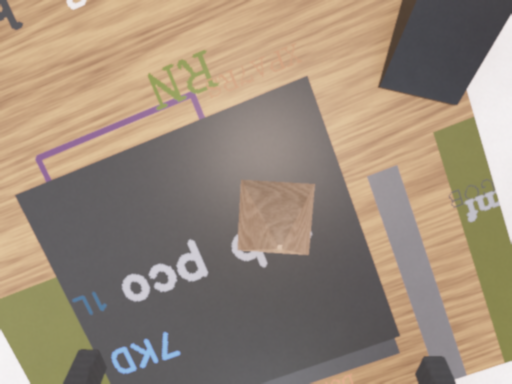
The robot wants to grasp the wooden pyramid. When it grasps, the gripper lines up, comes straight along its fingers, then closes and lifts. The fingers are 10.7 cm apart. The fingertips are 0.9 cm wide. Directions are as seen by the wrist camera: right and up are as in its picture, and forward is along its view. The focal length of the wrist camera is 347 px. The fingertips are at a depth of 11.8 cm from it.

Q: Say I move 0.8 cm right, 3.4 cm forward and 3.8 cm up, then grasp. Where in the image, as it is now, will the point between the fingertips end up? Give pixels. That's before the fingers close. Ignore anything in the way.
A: (277, 236)

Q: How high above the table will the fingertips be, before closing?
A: 2.0 cm

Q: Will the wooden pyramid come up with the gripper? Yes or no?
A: Yes

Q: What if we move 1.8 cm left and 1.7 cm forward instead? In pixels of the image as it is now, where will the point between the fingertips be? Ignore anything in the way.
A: (212, 340)

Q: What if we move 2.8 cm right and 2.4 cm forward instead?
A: (328, 332)

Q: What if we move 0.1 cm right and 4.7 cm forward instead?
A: (260, 313)

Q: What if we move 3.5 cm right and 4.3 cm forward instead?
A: (333, 316)

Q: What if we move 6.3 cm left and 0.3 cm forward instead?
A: (79, 358)

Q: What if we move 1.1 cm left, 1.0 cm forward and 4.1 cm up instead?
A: (229, 237)

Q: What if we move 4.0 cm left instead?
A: (142, 361)
